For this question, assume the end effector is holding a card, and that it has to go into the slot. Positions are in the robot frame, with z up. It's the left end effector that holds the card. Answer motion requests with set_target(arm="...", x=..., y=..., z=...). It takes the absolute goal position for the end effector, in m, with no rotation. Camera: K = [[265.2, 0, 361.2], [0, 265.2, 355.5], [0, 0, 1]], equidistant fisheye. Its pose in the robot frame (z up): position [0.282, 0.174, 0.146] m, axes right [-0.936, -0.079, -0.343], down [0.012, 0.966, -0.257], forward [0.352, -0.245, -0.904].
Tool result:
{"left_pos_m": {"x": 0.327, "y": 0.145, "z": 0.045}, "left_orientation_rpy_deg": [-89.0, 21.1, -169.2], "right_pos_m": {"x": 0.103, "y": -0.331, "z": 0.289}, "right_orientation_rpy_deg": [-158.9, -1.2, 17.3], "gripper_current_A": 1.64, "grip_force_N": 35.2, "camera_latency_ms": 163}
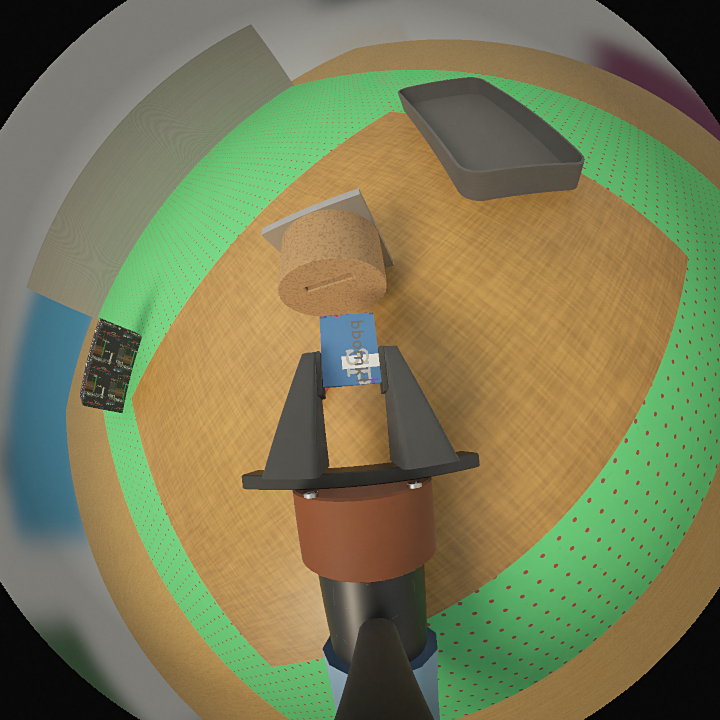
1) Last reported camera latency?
163 ms
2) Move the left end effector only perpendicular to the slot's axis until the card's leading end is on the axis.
set_target(arm="left", x=0.335, y=0.147, z=0.045)
